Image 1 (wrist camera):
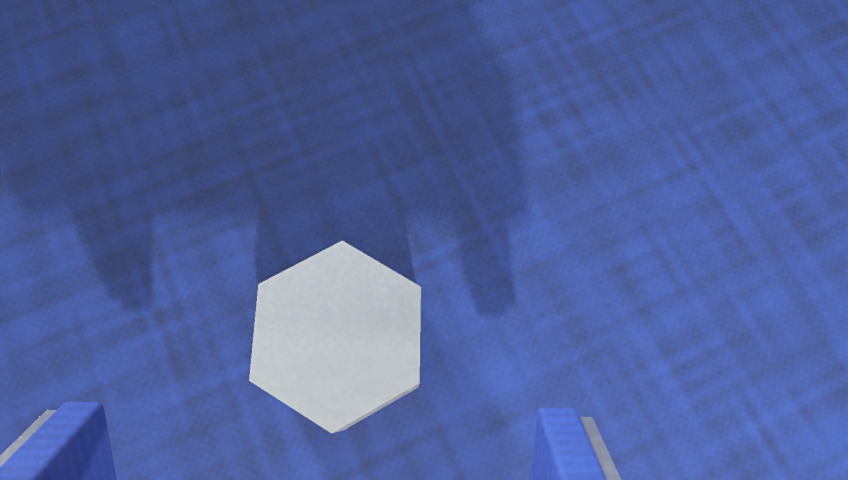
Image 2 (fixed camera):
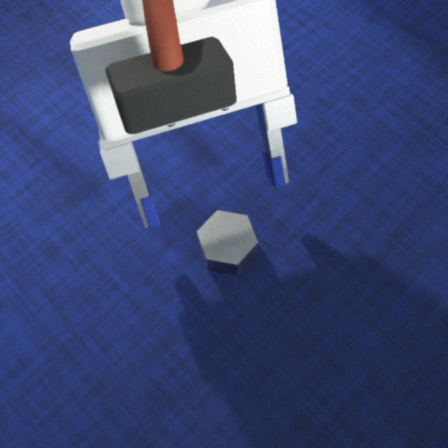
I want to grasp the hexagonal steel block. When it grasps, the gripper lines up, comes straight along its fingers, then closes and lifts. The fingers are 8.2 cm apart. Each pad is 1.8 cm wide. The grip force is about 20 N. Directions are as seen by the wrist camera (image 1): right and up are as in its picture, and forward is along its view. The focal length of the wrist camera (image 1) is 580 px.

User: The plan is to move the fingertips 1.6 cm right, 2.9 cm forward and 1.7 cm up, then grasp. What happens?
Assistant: It's held firmly, and lifts cleanly.

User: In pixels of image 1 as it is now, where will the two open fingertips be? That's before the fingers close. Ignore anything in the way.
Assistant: [240, 335] and [574, 340]

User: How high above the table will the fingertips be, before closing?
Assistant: 1.2 cm
